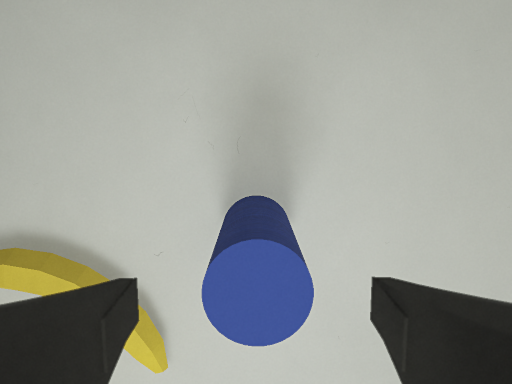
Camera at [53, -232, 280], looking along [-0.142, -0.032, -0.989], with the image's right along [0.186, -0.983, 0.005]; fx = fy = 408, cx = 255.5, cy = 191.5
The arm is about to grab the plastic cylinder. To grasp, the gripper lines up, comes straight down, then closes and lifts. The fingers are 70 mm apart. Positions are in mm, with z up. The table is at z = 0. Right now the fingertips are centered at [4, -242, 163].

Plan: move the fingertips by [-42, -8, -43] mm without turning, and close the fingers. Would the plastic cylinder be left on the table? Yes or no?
Yes
